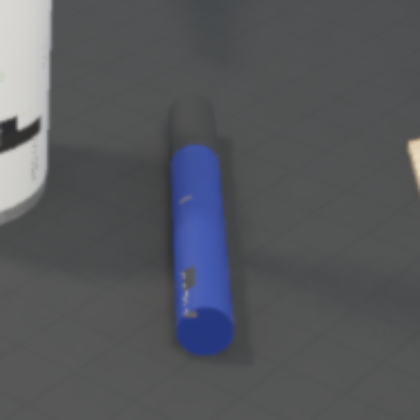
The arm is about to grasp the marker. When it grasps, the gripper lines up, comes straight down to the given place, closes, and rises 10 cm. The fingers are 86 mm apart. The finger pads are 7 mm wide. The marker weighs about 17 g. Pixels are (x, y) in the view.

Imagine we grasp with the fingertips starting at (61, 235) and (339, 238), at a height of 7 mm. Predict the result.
It's held firmly, and lifts cleanly.
